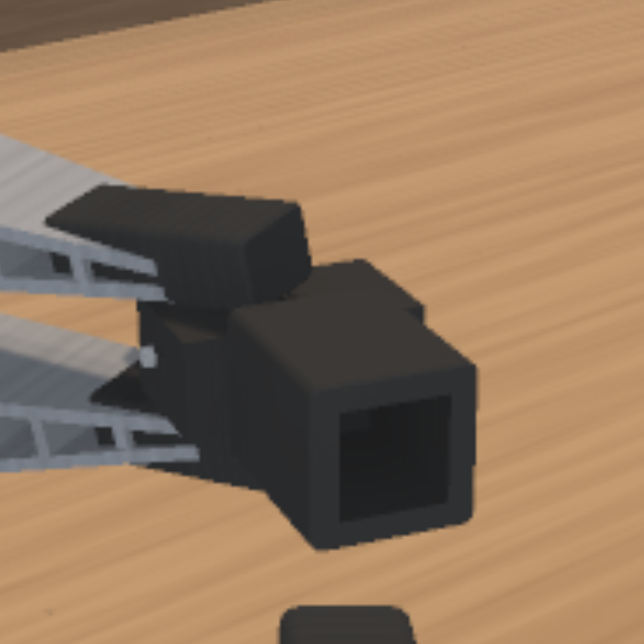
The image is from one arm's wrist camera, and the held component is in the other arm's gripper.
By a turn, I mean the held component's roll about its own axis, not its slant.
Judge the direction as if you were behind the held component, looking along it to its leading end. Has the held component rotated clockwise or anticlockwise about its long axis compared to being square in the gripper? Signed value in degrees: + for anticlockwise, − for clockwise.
9.8
